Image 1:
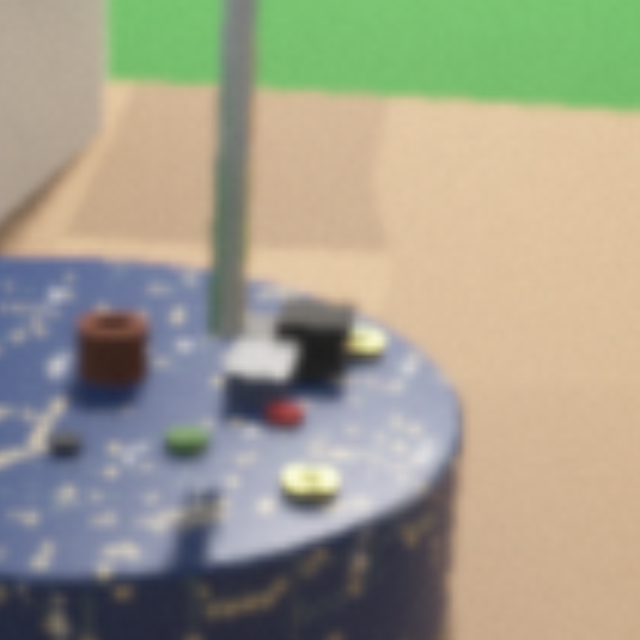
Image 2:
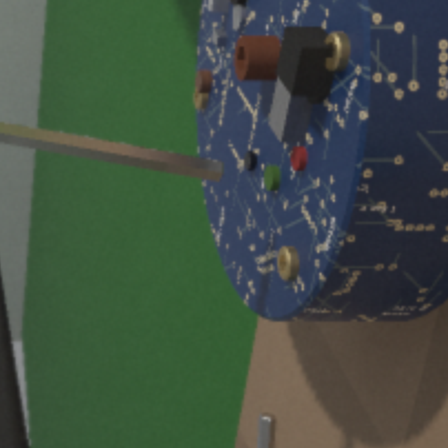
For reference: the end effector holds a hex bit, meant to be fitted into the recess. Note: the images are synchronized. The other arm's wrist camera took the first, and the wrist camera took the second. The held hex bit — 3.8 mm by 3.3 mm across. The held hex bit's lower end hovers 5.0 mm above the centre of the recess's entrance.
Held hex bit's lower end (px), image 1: (225, 337)
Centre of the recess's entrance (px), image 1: (113, 322)
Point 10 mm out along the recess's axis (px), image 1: (114, 230)
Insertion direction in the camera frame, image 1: [0.00, 0.94, 0.35]
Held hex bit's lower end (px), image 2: (220, 171)
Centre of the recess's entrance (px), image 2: (241, 58)
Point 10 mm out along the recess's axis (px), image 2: (182, 57)
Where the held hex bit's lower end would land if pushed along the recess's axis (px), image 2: (251, 171)
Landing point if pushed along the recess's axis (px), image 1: (223, 385)
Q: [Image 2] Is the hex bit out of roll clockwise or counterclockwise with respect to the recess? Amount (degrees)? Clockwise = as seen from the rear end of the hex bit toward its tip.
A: Hard to tell from this view: probably between 26° clockwise and 14° counterclockwise. I'd look again from closer, or from another side.
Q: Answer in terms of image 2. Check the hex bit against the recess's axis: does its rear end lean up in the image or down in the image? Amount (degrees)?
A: Up, 10°
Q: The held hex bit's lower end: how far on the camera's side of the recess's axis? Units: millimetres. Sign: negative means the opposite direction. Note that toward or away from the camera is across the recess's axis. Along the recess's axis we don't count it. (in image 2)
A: 6
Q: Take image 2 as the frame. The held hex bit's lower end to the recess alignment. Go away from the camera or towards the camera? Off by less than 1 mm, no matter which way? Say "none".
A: Away
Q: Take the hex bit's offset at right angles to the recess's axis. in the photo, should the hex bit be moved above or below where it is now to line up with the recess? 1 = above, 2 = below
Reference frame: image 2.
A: 1
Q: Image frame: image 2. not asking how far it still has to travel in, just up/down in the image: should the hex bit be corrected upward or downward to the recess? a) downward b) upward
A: b
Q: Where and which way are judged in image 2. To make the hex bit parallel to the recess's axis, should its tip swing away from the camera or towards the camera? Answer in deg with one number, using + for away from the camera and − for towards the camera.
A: -5
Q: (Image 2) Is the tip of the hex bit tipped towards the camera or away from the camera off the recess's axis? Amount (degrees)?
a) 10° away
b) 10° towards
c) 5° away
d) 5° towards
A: c
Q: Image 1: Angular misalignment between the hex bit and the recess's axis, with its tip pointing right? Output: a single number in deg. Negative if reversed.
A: -1
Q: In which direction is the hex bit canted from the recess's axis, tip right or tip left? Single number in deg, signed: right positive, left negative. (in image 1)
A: -1
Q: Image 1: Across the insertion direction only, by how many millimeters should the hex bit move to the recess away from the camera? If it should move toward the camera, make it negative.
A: +16 mm
